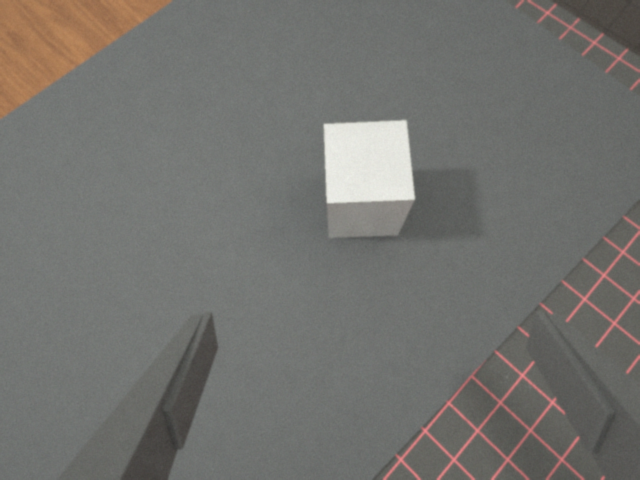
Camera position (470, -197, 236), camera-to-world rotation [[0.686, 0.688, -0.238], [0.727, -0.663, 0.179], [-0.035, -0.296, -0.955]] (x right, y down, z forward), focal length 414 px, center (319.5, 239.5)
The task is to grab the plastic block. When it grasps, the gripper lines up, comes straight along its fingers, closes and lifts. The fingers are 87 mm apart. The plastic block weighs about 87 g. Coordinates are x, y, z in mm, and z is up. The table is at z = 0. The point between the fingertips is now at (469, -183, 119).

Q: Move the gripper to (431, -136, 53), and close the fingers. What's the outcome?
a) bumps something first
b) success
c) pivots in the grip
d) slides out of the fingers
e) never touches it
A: e

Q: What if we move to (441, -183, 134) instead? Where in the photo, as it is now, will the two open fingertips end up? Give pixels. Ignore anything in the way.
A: (133, 246) and (468, 243)

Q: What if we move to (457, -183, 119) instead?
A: (188, 296) and (493, 295)

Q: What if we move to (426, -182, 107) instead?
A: (146, 234) and (409, 232)

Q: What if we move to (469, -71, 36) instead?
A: (423, 193) and (594, 191)

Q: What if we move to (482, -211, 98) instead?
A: (189, 428) and (472, 429)

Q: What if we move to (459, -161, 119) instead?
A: (248, 252) and (546, 250)

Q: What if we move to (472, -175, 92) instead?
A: (258, 325) and (513, 325)

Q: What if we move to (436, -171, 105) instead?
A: (192, 237) and (452, 235)
